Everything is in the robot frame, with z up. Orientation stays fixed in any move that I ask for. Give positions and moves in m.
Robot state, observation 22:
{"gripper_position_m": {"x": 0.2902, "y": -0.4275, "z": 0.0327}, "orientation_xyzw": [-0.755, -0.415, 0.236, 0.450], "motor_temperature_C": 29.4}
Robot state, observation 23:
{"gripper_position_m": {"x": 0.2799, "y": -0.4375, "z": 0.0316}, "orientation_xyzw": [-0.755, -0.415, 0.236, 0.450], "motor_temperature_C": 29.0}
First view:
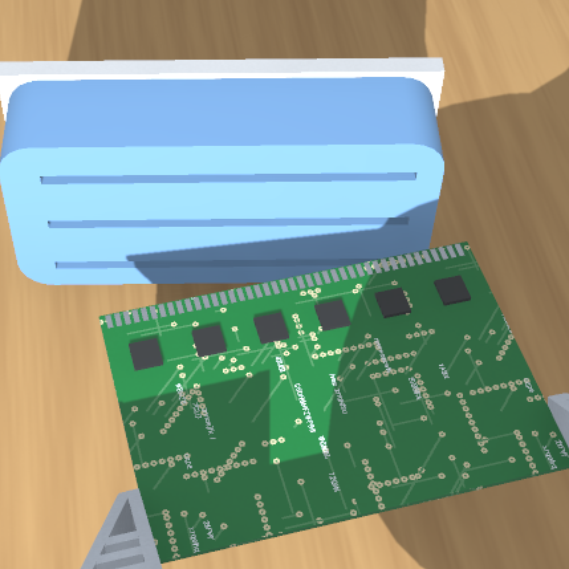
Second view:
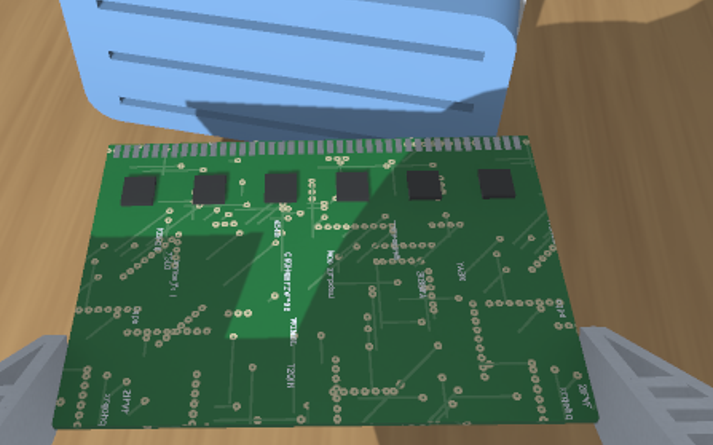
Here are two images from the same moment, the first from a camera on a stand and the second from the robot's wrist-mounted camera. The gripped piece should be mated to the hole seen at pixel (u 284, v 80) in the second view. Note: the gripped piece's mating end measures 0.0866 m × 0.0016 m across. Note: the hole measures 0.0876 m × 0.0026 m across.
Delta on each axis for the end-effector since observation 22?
{"x": -0.0103, "y": -0.0100, "z": -0.0011}
